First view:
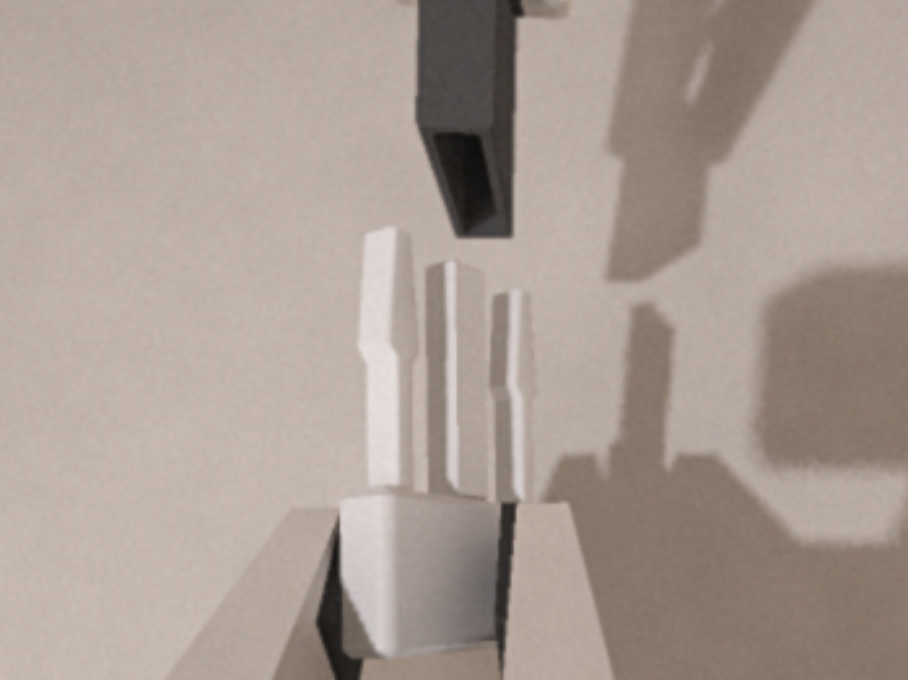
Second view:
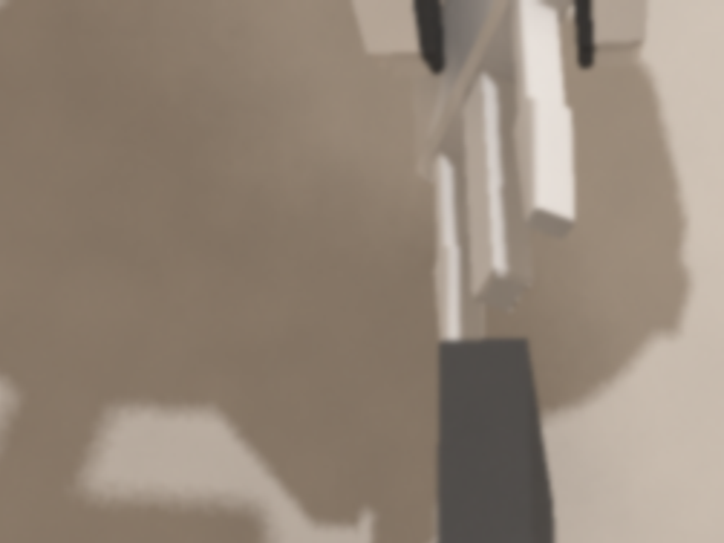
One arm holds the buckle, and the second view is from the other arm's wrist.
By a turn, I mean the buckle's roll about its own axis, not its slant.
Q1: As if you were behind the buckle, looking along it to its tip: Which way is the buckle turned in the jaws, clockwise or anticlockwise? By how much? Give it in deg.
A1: 31° anticlockwise

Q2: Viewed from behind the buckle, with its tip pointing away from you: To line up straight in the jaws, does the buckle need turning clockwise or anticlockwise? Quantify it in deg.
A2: 31° clockwise
